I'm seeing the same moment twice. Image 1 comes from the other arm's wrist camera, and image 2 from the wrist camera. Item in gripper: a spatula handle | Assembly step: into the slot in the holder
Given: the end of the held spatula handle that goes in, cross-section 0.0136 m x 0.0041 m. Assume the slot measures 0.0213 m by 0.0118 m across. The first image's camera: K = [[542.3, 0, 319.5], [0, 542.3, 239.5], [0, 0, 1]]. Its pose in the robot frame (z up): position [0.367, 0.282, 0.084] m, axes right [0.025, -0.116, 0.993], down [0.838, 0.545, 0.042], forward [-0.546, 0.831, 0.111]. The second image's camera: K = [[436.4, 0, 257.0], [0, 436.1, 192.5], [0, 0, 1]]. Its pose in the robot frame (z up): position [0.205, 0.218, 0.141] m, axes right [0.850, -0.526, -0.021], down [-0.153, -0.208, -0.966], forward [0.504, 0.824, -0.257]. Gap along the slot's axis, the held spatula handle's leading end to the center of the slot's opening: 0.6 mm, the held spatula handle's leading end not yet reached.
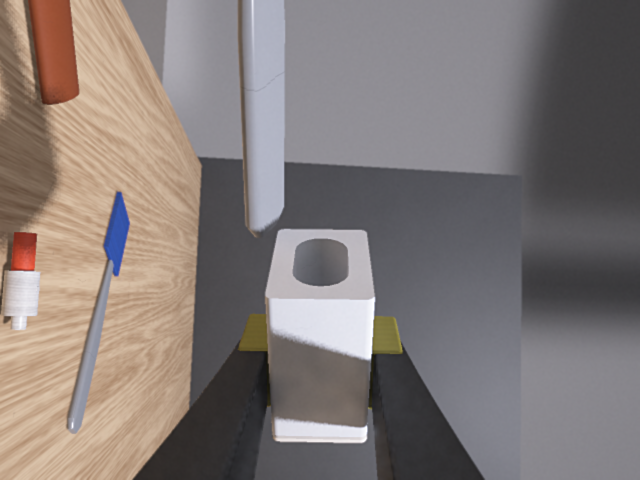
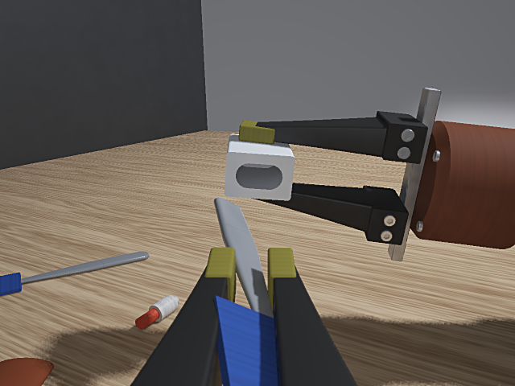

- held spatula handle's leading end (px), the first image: (265, 229)
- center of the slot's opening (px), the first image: (321, 260)
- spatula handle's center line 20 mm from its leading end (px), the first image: (264, 153)
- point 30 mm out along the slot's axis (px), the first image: (321, 123)
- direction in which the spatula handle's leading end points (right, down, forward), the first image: [-0.04, 0.82, 0.57]
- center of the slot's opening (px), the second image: (259, 176)
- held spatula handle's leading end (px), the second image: (226, 203)
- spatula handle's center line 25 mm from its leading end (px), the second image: (233, 223)
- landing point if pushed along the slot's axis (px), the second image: (226, 202)
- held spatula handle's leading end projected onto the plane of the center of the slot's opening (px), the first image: (265, 231)
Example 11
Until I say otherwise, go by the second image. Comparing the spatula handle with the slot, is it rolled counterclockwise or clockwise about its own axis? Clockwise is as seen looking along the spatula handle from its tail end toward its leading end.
clockwise
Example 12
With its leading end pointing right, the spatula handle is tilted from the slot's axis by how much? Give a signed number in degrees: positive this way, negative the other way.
-8
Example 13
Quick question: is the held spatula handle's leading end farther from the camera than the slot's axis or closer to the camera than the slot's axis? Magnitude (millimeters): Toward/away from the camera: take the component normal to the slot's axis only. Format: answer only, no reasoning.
13 mm farther
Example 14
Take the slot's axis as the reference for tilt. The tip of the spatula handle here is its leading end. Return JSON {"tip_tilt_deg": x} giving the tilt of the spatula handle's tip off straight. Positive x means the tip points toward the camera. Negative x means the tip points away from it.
{"tip_tilt_deg": -2}
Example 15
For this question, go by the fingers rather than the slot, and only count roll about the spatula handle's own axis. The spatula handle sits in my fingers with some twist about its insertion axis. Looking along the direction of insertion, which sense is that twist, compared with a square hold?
Clockwise
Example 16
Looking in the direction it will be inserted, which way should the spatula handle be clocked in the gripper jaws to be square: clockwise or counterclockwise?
Counterclockwise
